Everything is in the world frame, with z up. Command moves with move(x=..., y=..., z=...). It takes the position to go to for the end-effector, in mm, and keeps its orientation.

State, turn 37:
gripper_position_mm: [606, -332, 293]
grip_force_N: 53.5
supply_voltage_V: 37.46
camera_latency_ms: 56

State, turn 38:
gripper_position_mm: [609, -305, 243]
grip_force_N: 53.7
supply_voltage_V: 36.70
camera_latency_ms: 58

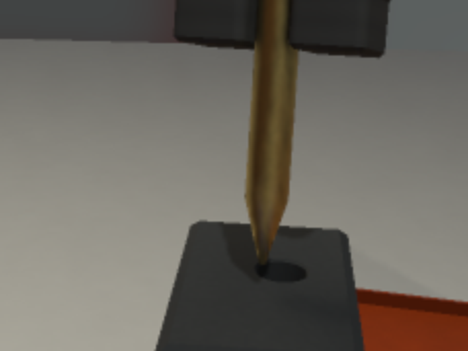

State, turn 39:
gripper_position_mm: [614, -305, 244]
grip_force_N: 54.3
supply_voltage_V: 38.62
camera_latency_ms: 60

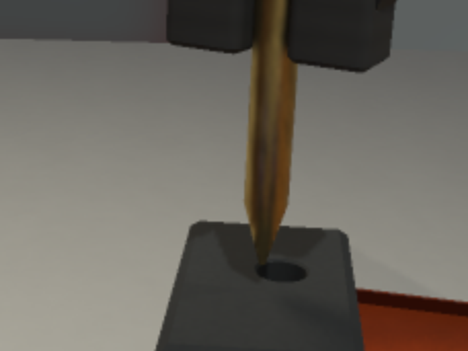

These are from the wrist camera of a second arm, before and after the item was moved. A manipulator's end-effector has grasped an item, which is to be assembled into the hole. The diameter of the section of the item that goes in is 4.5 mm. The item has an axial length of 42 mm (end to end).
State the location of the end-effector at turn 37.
[606, -332, 293]
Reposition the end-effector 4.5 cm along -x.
move(x=569, y=-305, z=244)
